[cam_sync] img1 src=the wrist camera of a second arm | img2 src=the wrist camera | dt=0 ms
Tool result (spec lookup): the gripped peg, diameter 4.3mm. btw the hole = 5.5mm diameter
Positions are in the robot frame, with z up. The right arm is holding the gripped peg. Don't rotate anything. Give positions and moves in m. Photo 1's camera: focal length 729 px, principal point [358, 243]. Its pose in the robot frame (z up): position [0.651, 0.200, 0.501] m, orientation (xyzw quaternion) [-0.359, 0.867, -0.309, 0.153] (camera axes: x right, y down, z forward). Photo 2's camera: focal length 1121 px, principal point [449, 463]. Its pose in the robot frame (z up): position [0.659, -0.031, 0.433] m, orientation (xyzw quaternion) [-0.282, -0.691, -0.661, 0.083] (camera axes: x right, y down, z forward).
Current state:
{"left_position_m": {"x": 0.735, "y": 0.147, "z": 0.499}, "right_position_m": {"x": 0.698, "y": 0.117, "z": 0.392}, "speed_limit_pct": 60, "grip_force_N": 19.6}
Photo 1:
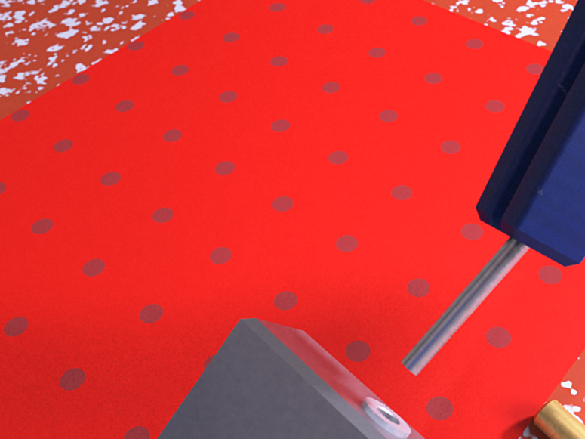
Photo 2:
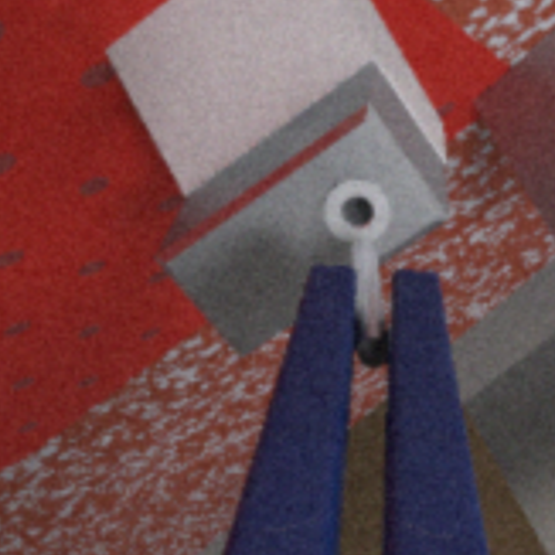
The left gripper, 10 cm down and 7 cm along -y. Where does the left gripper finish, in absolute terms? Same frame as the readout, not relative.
{"x": 0.735, "y": 0.077, "z": 0.399}

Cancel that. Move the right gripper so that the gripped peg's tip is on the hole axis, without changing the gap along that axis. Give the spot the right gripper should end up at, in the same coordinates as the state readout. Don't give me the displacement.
{"x": 0.697, "y": 0.115, "z": 0.389}

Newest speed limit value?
60%
